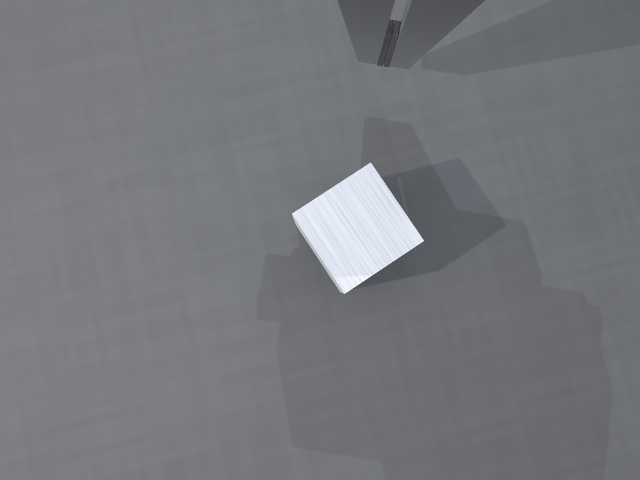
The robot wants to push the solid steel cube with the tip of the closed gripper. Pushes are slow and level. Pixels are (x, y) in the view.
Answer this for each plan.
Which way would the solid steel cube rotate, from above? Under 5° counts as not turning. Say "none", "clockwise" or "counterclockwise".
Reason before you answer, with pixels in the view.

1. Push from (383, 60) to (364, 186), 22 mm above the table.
Center of mass: (354, 232)
Looking along the push, its line passes 1 mm left of the center of mass.
That leaves almost no lever to turn it.
Answer: none
